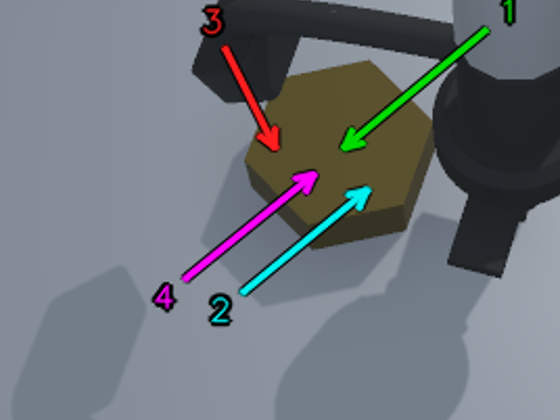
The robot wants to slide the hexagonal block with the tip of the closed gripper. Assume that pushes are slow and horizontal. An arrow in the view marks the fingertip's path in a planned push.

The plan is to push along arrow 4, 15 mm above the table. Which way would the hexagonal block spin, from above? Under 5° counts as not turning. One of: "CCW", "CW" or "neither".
neither

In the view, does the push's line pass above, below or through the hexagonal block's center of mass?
Through it

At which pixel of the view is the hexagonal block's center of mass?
(341, 154)

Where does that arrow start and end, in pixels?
From (185, 278) to (313, 174)
